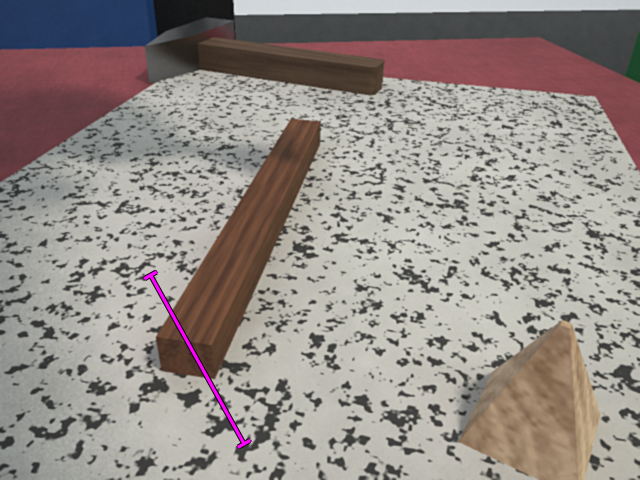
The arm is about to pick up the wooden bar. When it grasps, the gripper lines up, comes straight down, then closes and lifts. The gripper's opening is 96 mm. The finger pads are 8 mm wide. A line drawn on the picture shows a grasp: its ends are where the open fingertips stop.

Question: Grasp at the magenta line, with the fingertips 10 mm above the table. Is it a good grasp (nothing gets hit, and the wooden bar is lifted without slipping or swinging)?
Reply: No

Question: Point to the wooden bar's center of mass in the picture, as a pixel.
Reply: [264, 209]
